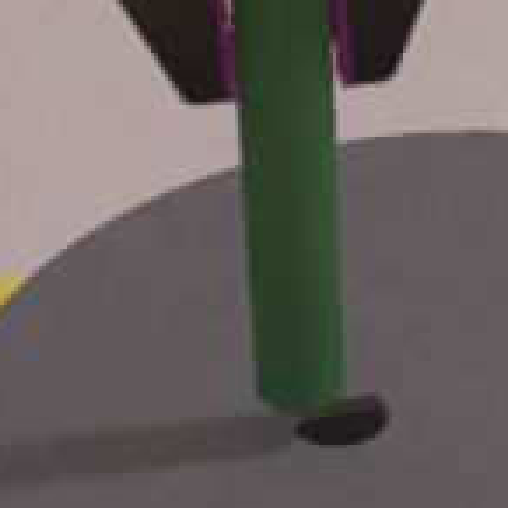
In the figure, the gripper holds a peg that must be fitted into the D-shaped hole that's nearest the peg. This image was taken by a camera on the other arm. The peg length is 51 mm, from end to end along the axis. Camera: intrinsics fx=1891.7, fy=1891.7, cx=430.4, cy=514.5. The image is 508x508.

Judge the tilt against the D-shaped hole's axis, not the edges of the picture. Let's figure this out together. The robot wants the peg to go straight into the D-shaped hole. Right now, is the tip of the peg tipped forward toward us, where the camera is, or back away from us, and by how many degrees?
Forward toward us, 3.7 degrees.
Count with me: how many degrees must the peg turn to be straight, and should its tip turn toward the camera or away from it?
3.7 degrees, away from the camera.
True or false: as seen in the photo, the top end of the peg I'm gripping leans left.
False
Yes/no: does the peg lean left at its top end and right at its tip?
no
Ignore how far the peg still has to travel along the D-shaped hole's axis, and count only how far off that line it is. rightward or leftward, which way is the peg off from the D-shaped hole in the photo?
leftward
